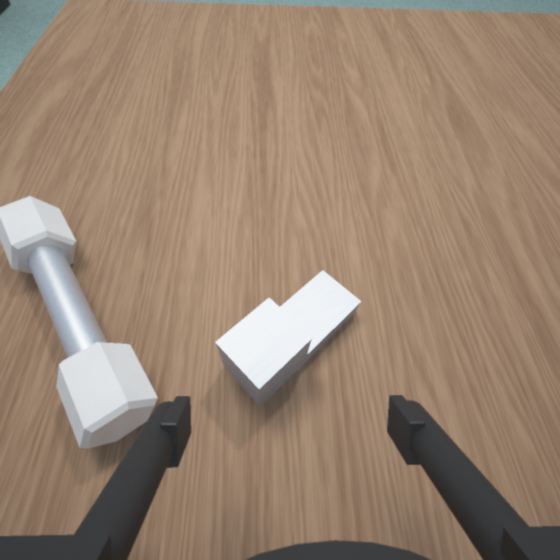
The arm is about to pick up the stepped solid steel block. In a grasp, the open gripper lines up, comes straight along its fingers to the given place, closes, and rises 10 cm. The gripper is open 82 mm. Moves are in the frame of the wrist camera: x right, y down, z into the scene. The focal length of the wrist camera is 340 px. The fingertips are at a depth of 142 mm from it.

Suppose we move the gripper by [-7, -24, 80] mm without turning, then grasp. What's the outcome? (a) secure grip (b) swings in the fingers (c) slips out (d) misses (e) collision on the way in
a

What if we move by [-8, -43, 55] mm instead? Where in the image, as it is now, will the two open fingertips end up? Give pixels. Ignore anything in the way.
[203, 301] and [344, 302]

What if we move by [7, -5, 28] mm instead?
[219, 382] and [382, 381]

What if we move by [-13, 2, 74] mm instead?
[200, 372] and [330, 371]
